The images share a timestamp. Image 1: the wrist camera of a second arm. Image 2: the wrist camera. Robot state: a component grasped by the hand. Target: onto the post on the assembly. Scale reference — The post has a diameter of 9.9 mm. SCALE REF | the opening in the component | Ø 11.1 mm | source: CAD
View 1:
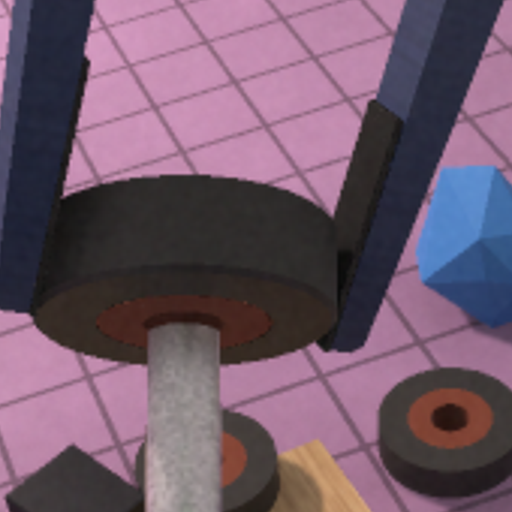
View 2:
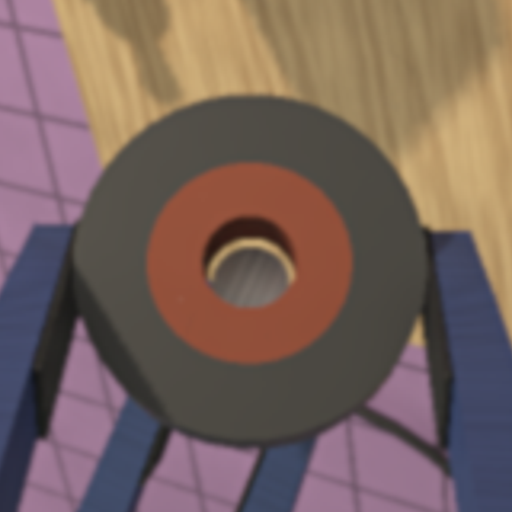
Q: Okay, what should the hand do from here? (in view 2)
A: It's lined up and straight, so guide it straight on.
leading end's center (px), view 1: [184, 324]
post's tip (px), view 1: [183, 334]
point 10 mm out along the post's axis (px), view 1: [183, 264]
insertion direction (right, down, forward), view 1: [0.00, 0.98, -0.19]
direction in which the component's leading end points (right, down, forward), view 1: [0.00, 0.98, -0.19]
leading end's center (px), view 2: [251, 282]
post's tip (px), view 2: [251, 284]
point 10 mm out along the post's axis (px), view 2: [249, 266]
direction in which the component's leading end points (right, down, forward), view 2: [0.03, 0.27, 0.96]
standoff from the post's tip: 1 mm
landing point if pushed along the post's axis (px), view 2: [251, 285]
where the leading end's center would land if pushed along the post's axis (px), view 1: [184, 334]
